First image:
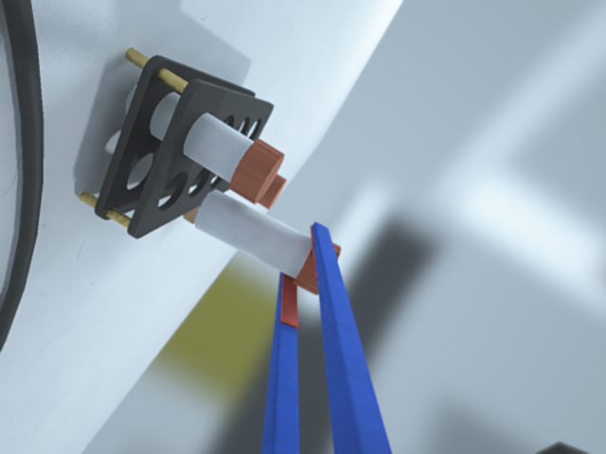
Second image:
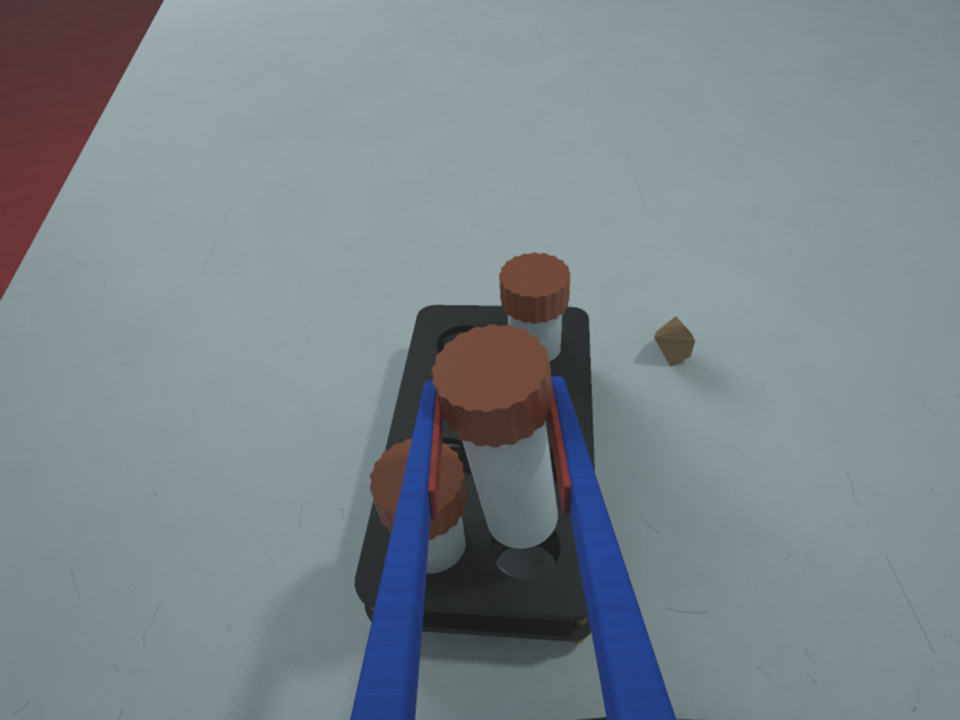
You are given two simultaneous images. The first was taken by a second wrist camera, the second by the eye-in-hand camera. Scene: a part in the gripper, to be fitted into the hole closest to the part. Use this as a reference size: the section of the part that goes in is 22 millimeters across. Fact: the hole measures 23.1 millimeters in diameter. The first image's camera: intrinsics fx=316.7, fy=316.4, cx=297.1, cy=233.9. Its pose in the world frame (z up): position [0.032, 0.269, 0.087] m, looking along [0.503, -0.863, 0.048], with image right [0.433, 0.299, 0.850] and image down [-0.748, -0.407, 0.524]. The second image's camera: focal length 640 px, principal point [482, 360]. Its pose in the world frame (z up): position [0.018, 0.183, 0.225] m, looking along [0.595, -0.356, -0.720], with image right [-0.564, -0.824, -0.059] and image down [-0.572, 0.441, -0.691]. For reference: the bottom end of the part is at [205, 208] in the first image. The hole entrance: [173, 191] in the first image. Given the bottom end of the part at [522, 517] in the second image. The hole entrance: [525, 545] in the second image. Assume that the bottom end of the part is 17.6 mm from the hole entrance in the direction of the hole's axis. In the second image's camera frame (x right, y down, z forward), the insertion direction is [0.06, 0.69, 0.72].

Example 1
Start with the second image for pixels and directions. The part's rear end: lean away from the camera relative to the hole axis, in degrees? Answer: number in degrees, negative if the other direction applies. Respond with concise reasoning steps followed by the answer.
If it were straight, the part would be seen about 30° from end-on
It's seen about 30° from end-on
Its rear end leans 30 - 30 = 0°
Answer: 0
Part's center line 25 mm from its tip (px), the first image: [249, 231]
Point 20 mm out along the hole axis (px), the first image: [208, 212]
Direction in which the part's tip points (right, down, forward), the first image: [-0.89, -0.45, -0.01]
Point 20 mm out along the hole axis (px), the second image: [524, 514]
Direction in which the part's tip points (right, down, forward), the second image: [0.15, 0.68, 0.71]
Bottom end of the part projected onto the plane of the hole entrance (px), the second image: [523, 544]
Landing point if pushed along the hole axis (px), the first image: [174, 190]
